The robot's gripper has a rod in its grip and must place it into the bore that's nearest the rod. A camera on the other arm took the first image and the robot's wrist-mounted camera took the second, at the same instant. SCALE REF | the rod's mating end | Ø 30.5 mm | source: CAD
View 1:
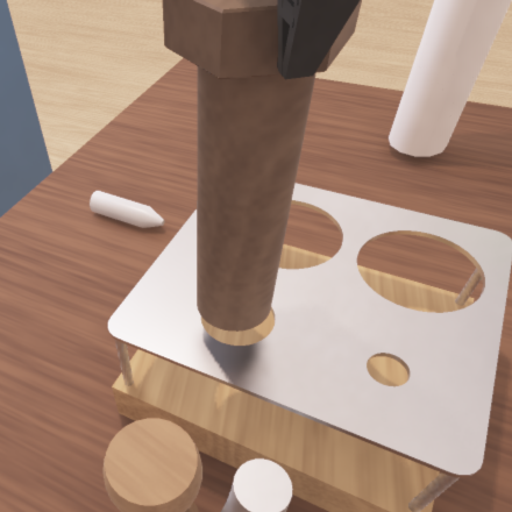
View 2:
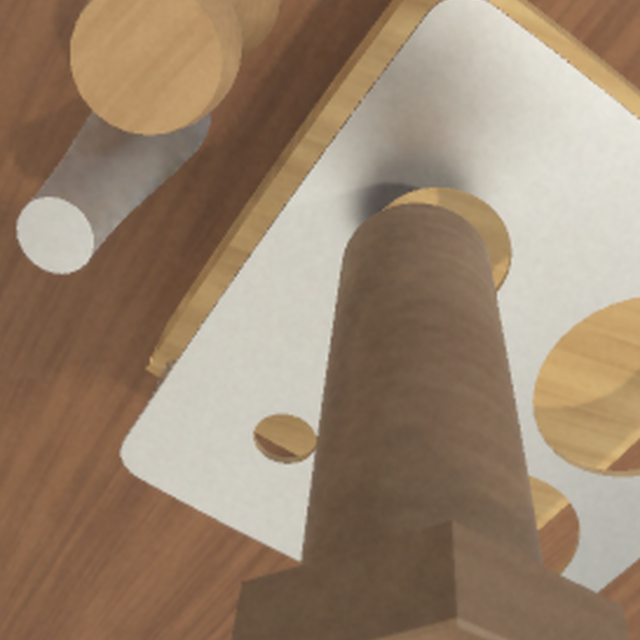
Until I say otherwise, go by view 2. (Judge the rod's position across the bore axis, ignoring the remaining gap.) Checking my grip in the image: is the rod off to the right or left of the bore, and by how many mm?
Left, 4.8 mm
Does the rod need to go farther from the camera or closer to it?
Farther from the camera, by 4.2 mm.
